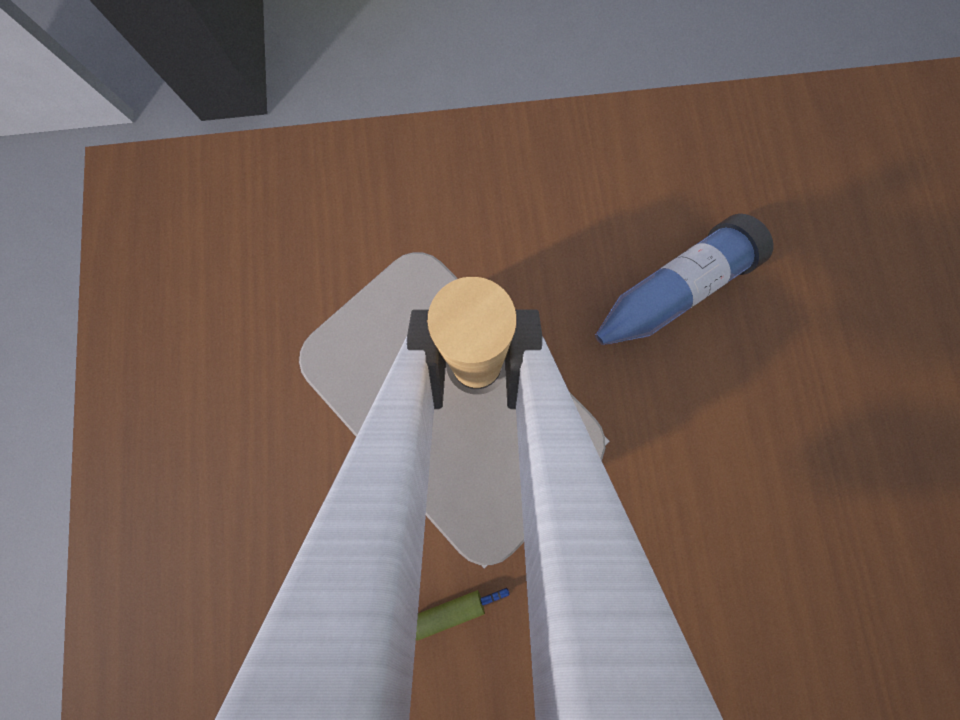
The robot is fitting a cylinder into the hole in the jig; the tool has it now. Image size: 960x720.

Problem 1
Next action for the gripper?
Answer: It's lined up and straight, so slide it straight in.
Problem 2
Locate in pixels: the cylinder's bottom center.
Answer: (476, 362)
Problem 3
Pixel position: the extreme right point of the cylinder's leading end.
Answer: (501, 362)
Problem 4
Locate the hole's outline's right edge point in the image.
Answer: (502, 363)
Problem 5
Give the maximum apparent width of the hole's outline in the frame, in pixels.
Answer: 50
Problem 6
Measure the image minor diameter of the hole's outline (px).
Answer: 49
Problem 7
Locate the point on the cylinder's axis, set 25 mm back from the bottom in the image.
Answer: (475, 349)
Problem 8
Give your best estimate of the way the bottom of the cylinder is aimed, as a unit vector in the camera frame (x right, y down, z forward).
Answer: [0.01, 0.15, 0.99]
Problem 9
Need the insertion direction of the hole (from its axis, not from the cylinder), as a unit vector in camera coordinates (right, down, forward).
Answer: [0.00, 0.15, 0.99]
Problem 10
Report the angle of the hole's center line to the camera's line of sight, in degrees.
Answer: 8
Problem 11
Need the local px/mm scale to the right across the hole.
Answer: 3.0
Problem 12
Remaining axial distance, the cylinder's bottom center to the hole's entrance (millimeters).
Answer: Hard to tell when looking along the axis: about 0 to 12 mm. A look from the side would settle it.
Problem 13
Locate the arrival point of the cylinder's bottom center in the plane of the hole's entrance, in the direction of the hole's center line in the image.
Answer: (476, 363)
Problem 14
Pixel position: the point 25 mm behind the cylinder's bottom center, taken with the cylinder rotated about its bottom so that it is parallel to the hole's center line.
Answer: (476, 348)
